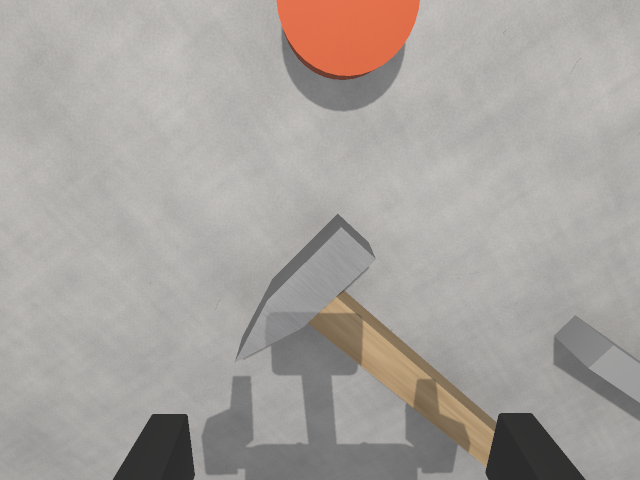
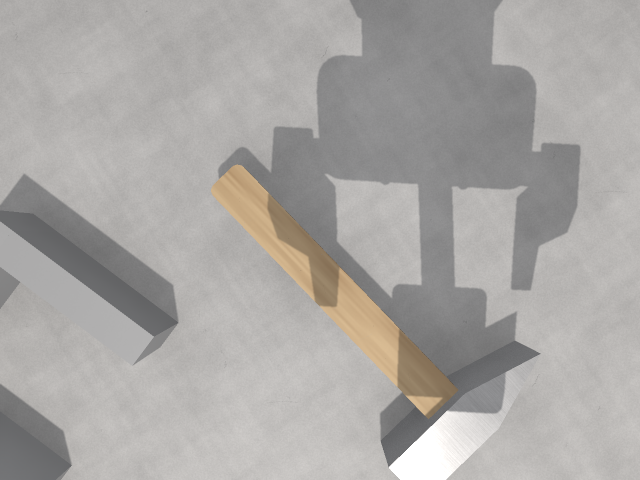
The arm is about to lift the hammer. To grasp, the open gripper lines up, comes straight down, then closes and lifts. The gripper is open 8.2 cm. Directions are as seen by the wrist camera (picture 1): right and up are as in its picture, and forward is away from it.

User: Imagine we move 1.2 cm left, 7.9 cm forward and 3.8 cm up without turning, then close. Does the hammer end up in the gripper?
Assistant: Yes
